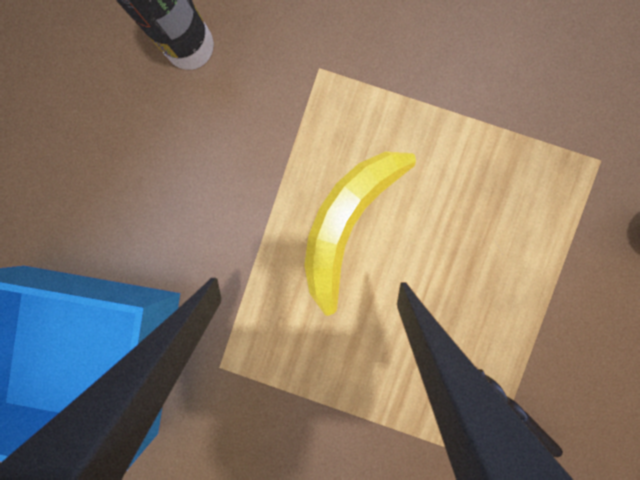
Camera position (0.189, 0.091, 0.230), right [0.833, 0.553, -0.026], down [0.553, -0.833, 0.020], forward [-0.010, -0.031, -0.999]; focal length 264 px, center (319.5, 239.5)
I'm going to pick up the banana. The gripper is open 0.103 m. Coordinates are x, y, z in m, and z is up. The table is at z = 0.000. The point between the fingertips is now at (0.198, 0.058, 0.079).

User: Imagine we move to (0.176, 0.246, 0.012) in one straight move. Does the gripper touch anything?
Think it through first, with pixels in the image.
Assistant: Path of the gripper's tip: (308, 291) to (419, 66)
Height above the table: 0.079 m to 0.012 m
Nothing is in the way.
Answer: No
